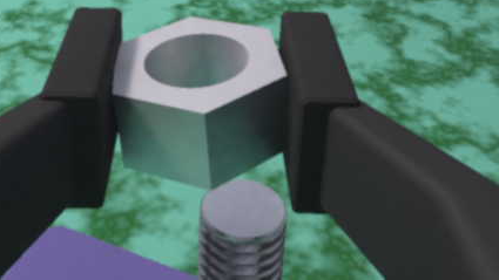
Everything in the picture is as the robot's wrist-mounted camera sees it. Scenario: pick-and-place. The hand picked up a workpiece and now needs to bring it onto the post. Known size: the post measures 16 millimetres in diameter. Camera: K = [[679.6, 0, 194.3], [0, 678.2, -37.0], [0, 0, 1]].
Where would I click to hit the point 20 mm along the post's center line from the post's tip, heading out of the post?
[248, 111]

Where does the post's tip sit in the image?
[243, 206]

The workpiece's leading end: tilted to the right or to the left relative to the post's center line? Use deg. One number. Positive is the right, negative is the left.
5.4

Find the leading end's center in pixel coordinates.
[202, 130]

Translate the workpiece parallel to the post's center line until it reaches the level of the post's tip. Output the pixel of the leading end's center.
[201, 215]

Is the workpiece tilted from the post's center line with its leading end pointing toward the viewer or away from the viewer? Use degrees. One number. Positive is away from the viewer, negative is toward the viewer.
0.6

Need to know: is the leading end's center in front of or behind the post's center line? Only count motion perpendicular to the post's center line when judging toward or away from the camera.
In front

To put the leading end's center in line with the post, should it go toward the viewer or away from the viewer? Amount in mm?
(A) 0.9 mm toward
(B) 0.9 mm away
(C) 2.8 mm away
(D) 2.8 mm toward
C

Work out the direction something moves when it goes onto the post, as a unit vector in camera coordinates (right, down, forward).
[-0.01, 0.93, 0.38]

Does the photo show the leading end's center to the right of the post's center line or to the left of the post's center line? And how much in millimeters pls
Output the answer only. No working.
7.3 mm left

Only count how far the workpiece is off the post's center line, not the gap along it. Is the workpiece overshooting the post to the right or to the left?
left

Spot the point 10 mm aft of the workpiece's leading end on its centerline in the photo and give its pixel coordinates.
[198, 78]

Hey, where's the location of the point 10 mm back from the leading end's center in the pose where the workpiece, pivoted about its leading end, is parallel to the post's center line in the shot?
[204, 78]
